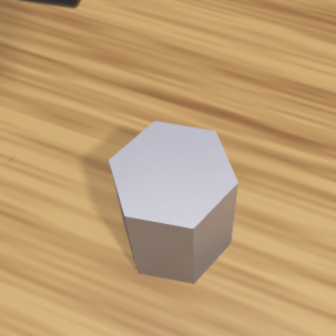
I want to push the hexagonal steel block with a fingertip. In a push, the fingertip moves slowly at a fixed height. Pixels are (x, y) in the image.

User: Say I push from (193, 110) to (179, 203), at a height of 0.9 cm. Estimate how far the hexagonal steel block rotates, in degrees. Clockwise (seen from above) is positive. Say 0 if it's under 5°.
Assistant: 0
